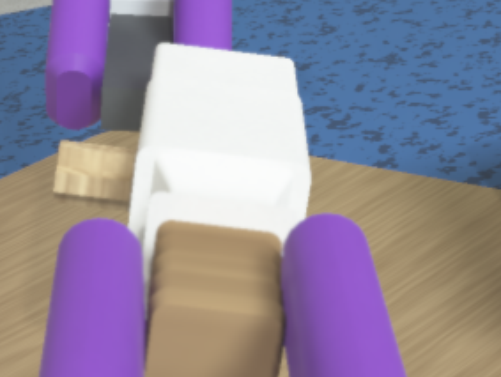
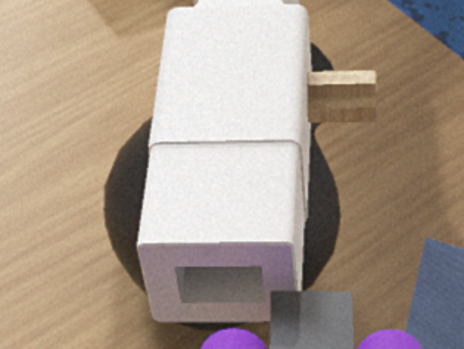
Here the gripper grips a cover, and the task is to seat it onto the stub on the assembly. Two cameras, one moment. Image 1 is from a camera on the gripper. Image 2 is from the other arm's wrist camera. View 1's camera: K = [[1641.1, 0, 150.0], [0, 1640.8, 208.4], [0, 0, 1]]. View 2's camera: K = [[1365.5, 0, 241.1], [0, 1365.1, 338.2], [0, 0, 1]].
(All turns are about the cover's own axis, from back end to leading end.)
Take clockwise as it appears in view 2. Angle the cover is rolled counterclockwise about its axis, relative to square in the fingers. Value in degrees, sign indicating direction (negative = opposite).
8
